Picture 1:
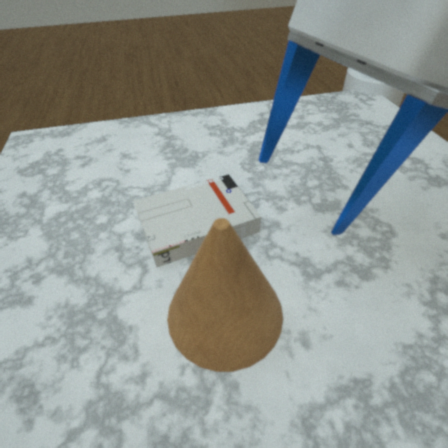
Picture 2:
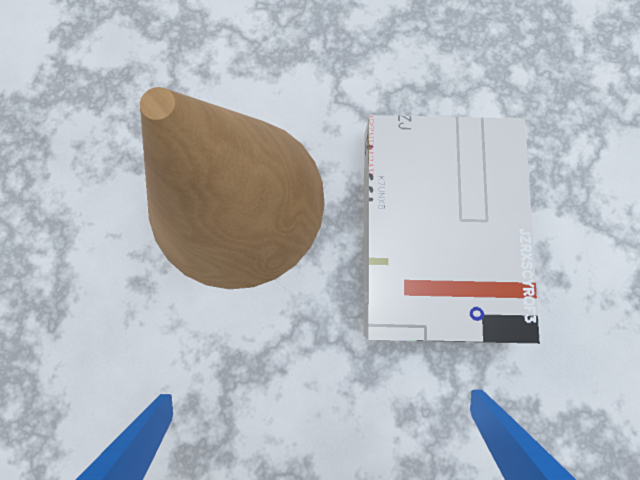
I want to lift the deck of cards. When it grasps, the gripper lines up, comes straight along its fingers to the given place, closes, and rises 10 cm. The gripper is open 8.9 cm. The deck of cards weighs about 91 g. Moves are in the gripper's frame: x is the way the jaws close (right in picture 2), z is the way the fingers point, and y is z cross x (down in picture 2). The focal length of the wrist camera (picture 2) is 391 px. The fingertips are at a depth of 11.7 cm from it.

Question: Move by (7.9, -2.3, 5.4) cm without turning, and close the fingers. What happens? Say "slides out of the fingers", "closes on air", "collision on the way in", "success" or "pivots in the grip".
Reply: collision on the way in

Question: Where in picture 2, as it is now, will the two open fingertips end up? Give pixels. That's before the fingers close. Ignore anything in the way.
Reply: (400, 277) and (610, 274)

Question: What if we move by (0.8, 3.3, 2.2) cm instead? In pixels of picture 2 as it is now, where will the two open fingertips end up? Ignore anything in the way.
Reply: (222, 448) and (463, 445)

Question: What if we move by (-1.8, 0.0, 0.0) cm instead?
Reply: (112, 405) and (410, 401)

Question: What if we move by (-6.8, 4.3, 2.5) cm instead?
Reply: (28, 468) and (261, 465)
